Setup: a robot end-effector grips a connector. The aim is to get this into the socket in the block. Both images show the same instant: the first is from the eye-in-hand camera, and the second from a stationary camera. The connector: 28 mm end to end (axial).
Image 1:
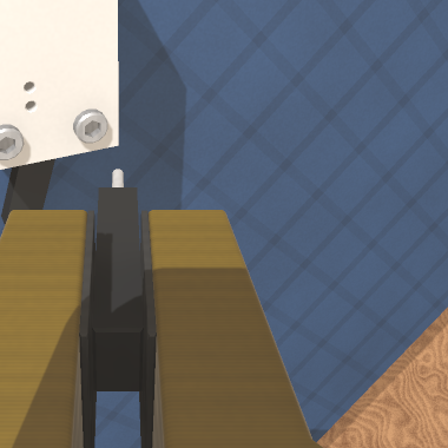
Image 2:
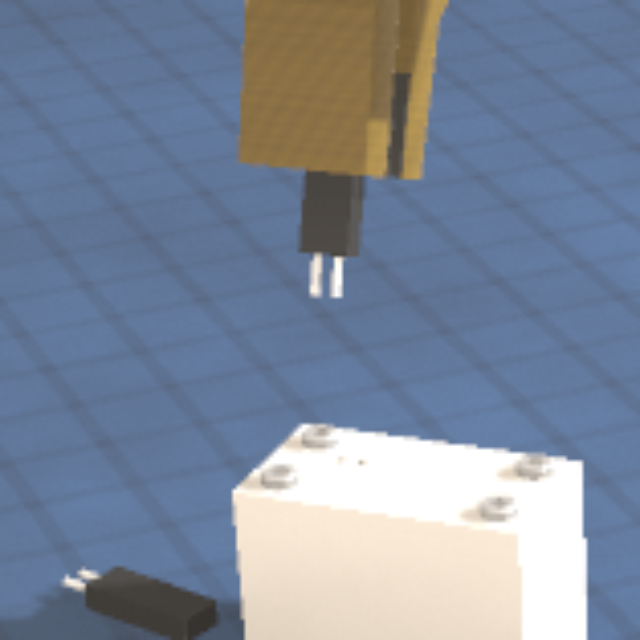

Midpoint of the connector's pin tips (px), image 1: (117, 184)
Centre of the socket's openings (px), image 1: (30, 97)
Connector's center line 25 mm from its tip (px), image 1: (117, 333)
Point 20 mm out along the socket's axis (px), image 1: (67, 154)
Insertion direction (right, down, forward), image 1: [-0.37, -0.41, 0.83]
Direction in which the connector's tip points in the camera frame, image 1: [0.00, -0.45, 0.89]
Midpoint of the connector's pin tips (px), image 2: (325, 295)
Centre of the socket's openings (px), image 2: (348, 460)
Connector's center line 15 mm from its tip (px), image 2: (333, 196)
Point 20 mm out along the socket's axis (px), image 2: (340, 343)
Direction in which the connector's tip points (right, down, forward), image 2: [-0.10, 0.99, 0.14]
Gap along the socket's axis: 0.0294 m
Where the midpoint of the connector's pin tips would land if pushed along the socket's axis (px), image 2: (337, 470)
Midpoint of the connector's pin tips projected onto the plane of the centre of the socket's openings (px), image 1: (53, 94)

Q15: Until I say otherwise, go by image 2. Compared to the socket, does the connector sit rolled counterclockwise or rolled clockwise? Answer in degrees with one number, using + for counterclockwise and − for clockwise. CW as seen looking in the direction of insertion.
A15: -0.2

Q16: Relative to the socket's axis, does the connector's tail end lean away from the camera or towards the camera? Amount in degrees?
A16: Away, 19.8°

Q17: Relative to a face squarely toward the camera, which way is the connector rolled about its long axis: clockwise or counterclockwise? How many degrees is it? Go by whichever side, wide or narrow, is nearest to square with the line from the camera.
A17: Unclear from this view: probably between 33.0° clockwise and 26.0° counterclockwise. A closer look or another angle would help.

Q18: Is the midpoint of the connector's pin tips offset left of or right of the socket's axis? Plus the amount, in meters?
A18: Left, 0.0018 m

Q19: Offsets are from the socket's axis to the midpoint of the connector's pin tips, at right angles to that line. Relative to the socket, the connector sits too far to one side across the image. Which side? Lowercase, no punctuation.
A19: left

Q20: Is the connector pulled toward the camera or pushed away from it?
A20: pulled

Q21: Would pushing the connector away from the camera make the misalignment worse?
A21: No
